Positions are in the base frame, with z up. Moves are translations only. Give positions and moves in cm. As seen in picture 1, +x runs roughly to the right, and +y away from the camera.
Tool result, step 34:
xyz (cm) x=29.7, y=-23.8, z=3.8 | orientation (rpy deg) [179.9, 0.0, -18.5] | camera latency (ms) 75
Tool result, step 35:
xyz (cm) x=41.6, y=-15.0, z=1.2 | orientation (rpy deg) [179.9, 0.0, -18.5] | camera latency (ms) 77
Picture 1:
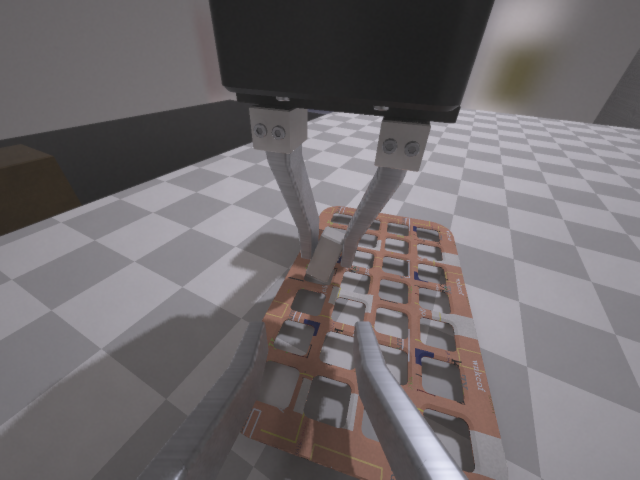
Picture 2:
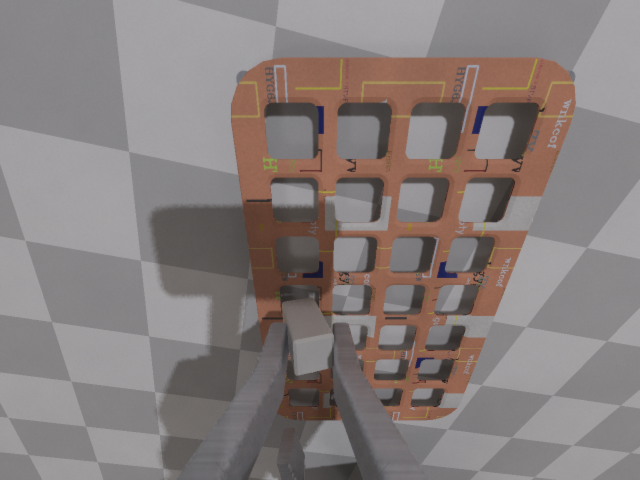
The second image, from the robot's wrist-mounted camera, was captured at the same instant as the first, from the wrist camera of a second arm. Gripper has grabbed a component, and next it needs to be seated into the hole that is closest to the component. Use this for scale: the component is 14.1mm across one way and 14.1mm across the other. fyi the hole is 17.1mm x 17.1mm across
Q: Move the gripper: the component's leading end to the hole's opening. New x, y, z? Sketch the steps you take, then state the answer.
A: Now at x=41.6, y=-15.0, z=1.2
Move by x=0.1, y=0.3, z=-0.3
x: 41.6 + 0.1 = 41.7
y: -15.0 + 0.3 = -14.7
z: 1.2 - 0.3 = 0.9
Answer: x=41.7, y=-14.7, z=0.9
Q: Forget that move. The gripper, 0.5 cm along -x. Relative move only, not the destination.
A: x=-0.5, y=0.0, z=0.0
